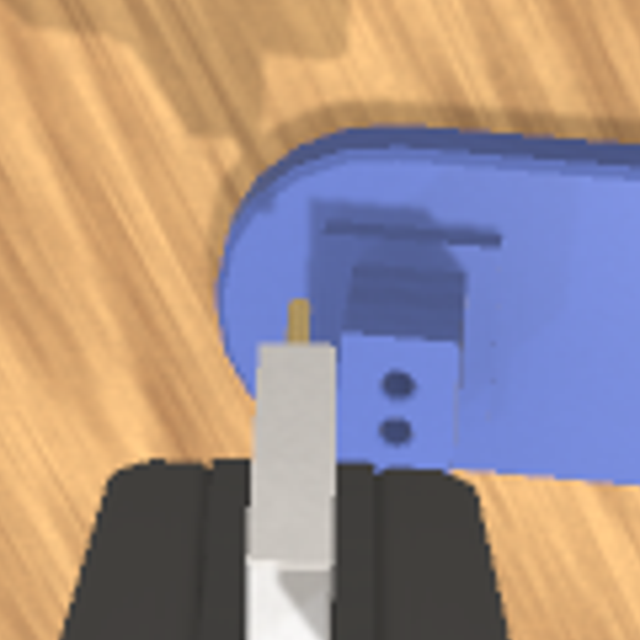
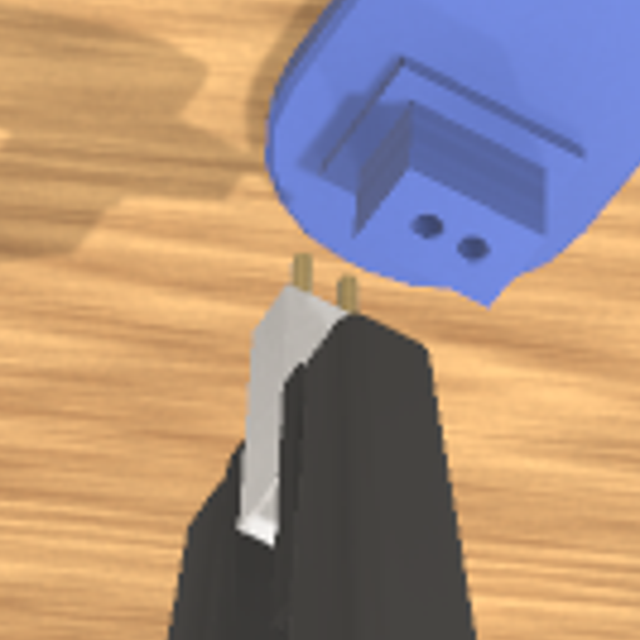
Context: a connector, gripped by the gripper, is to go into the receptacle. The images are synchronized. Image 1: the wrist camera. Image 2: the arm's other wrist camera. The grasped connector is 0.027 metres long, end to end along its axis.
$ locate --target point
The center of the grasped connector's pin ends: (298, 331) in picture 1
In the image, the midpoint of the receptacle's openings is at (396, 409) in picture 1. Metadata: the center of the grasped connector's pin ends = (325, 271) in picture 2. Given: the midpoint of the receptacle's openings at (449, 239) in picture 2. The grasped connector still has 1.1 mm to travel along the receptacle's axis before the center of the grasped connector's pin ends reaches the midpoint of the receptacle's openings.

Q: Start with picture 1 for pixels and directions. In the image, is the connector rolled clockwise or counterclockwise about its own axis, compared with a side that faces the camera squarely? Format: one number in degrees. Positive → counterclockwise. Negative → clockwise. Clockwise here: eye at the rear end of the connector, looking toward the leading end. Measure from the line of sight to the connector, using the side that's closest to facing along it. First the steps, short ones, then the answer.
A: Across its leading end, its midline runs from (287, 331) to (309, 331)
Square to the camera, that would run from (287, 331) to (309, 331)
So it's rolled about 0°
Final answer: 0
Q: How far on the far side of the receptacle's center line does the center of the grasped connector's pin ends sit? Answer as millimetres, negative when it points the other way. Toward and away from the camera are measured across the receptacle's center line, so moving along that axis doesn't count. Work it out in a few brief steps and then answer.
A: Picture 1: leading end at (298, 331), receptacle at (396, 409)
Picture 2: leading end at (325, 271), receptacle at (449, 239)
Let g be the gap along the axis, d the offset away from picture 1's camera, and s the offset to the right in picture 1
s ≈ -6.7 mm
In picture 1 it looks -3.8 mm out along the axis: 0.59 g + 0.8 d + 0.03 s = -3.8
In picture 2 it looks -8.2 mm across the axis (right is positive): 0.81 d + 0.59 s = -8.2
Solving: g = 1.0 mm, d = -5.2 mm
Final answer: -5.2
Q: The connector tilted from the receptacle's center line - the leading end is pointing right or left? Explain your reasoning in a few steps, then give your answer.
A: Leading end at (298, 331)
20 mm back along its center line: (290, 543)
If it were straight, that would be at (255, 542)
The difference has a component of 34.5 px right
At about 18.45 px/mm, that's 34.5 / 18.45 = 1.9 mm
Its rear end leans asin(1.9 / 20) = 5° that way, so its leading end points left
Final answer: left
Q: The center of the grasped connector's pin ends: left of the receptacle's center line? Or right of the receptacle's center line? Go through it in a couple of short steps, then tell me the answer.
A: Leading end at (298, 331), receptacle at (396, 409)
Gap along the axis ≈ 1.1 mm
Pushed straight in, it lands at (300, 321)
Its miss has a component of 109.7 px left
Scale that way ≈ 16.36 px/mm
Offset = 109.7 / 16.36 = 6.7 mm
Final answer: left
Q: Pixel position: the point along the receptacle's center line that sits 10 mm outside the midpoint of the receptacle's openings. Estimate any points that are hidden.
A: (382, 511)
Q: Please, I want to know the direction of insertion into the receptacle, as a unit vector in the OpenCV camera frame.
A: [0.09, -0.45, 0.89]
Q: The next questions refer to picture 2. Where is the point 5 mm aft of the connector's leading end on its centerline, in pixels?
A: (324, 315)
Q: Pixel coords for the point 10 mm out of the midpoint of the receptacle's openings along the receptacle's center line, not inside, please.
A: (446, 337)
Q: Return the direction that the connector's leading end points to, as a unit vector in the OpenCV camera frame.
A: [0.00, -0.45, 0.89]
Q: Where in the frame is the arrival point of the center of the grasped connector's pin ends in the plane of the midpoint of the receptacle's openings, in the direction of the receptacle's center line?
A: (326, 261)
